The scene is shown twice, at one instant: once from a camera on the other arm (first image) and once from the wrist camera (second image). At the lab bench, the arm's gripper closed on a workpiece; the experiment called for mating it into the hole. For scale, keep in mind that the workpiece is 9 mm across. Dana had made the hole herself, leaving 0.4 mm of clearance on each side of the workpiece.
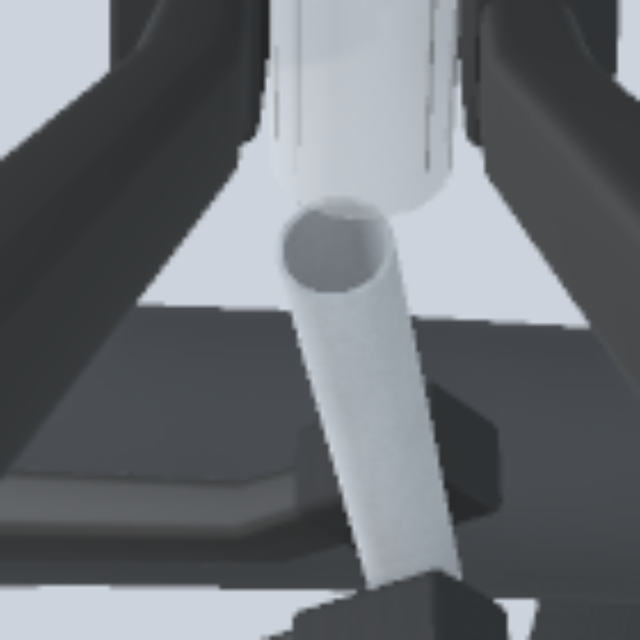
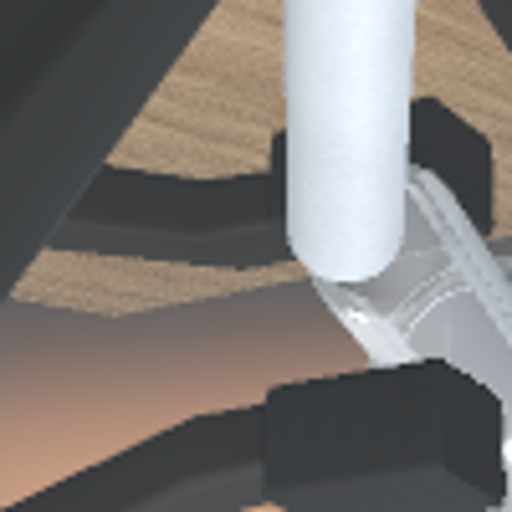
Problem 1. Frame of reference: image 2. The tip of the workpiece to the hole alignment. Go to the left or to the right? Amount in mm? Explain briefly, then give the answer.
Leading end at (345, 228), hole at (381, 237)
Gap along the axis ≈ 7.3 mm
Pushed straight in, it lands at (370, 261)
Its miss has a component of 12.1 px to the left
Scale that way ≈ 12.14 px/mm
Offset = 12.1 / 12.14 = 1.0 mm
So: Right, 1.0 mm
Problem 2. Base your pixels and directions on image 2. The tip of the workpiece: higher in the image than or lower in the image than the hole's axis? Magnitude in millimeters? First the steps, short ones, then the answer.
Leading end at (345, 228), hole at (381, 237)
Gap along the axis ≈ 7.3 mm
Pushed straight in, it lands at (370, 261)
Its miss has a component of 22.4 px toward the bottom of the picture
Scale that way ≈ 12.24 px/mm
Offset = 22.4 / 12.24 = 1.8 mm
So: Lower, 1.8 mm
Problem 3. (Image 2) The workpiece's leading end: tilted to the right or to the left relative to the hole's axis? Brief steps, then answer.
Leading end at (345, 228)
30 mm back along its center line: (349, 9)
If it were straight, that would be at (224, 67)
The difference has a component of 120.3 px to the right
At about 14.23 px/mm, that's 120.3 / 14.23 = 8.5 mm
Its back end leans asin(8.5 / 30) = 16° that way, so its leading end points to the left
So: Left
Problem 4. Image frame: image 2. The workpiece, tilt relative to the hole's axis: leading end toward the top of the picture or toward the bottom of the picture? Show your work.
Leading end at (345, 228)
30 mm back along its center line: (349, 9)
If it were straight, that would be at (224, 67)
The difference has a component of 50.6 px toward the top of the picture
At about 13.59 px/mm, that's 50.6 / 13.59 = 3.7 mm
Its back end leans asin(3.7 / 30) = 7° that way, so its leading end points toward the bottom of the picture
So: Down
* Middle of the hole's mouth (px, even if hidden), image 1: (361, 162)
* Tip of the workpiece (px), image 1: (335, 247)
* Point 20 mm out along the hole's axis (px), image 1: (357, 361)
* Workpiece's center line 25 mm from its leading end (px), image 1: (373, 406)
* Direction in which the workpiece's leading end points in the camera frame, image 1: [-0.11, -0.67, -0.73]
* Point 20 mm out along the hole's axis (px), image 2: (311, 140)
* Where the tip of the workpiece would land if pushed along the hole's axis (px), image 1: (336, 170)
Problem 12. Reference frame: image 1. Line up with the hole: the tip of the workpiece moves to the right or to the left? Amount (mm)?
Right, 1.9 mm
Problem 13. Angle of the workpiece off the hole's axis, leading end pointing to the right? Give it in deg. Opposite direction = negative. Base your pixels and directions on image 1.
-8
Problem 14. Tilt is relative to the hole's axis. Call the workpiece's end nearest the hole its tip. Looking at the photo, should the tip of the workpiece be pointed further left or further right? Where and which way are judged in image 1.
It should be pointed further right.
